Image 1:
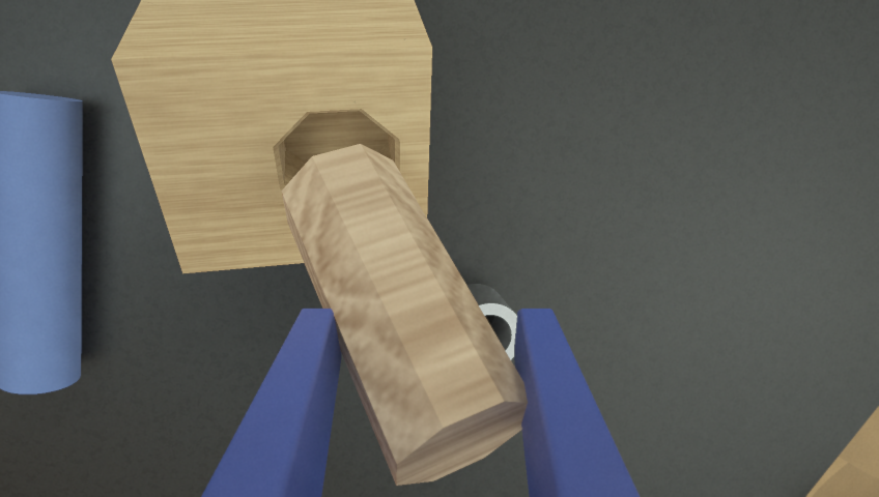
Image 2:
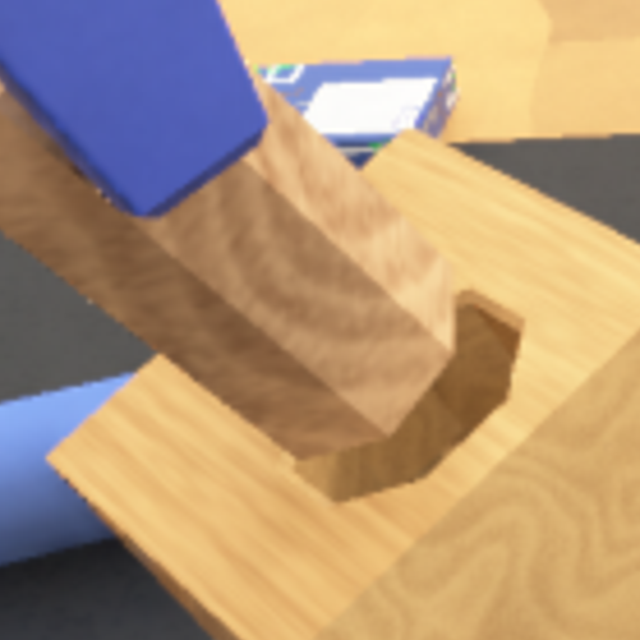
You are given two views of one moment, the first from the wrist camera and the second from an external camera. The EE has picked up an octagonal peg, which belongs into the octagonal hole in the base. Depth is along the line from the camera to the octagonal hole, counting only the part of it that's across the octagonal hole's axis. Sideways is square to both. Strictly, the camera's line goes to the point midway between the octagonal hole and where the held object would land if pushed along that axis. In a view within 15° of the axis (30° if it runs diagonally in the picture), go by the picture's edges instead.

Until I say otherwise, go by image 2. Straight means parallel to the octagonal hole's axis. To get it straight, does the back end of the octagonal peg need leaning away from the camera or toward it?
Away from the camera
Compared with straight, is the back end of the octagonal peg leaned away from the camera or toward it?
Toward the camera
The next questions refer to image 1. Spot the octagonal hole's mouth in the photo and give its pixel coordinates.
(339, 164)
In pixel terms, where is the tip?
(340, 191)
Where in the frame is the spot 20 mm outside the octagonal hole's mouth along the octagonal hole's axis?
(344, 223)
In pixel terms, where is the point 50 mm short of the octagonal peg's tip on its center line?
(443, 399)
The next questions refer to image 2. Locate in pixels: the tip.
(344, 339)
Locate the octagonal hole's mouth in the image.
(400, 395)
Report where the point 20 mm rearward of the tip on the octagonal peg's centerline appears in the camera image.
(226, 237)
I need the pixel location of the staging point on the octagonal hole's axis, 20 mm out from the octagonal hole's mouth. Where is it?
(285, 248)
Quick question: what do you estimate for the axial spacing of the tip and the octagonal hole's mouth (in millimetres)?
8.6 mm
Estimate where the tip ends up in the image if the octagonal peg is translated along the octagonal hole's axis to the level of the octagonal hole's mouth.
(392, 400)
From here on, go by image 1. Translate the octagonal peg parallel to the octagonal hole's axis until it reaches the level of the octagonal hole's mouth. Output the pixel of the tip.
(338, 168)
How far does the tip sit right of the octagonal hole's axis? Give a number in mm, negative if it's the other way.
-0.3
